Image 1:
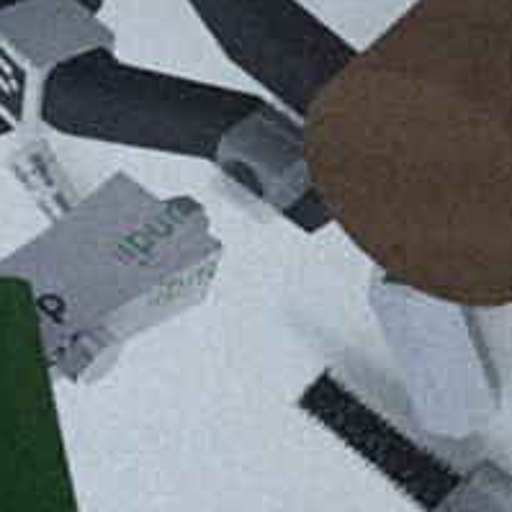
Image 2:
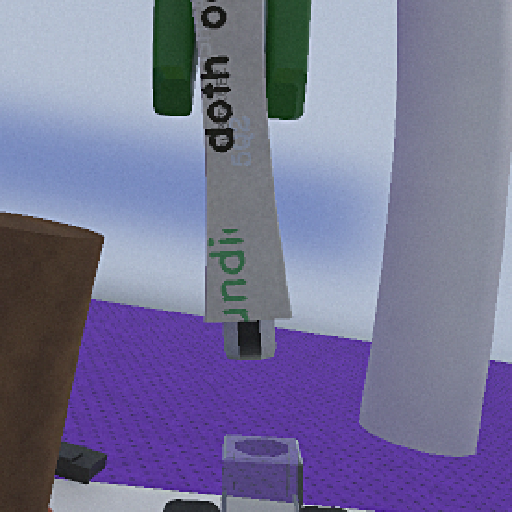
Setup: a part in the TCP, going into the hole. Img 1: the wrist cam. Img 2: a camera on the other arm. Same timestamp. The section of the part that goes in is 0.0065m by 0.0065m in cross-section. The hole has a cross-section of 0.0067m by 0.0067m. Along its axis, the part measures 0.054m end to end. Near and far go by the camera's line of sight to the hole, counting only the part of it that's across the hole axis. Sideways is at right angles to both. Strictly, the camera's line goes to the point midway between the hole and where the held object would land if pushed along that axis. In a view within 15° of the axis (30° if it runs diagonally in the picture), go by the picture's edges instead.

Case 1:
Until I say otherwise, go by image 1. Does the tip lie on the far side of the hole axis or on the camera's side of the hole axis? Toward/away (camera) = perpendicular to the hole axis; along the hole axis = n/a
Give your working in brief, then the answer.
Image 1: tip at (190, 216), hole at (241, 183)
Image 2: tip at (250, 355), hole at (261, 447)
Let g be the gap along the axis, d the offset away from image 1's camera, and s the offset downward in image 1
s ≈ -0.6 mm
In image 1 it looks 7.4 mm out along the axis: 0.77 g + 0.64 d = 7.4
In image 2 it looks -1.7 mm across the axis (right is positive): 0.92 d + 0.4 s = -1.7
Solving: g = 10.9 mm, d = -1.6 mm
Final answer: Camera's side

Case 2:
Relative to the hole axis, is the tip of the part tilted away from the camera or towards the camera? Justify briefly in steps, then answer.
If it were straight, the part would be seen about 53° from end-on
It's seen about 49° from end-on
Its back end leans 53 - 49 = 4° towards the camera, so its tip points away from the camera
Final answer: Away
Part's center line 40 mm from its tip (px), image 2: (230, 39)
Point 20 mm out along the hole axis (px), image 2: (266, 283)
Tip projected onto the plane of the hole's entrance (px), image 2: (247, 445)
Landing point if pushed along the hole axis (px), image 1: (245, 174)
